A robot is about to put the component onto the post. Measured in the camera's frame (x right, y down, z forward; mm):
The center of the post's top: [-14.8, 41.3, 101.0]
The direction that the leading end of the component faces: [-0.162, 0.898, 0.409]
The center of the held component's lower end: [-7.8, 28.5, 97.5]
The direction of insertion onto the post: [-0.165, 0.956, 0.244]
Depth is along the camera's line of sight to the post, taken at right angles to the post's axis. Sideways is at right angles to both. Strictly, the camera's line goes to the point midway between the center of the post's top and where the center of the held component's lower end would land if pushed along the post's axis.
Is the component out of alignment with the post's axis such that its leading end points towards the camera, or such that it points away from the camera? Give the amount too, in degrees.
10.1° away
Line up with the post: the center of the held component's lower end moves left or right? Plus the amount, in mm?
4.8 mm left
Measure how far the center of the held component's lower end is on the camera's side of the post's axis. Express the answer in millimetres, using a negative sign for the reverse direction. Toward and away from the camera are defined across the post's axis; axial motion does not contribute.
0.4
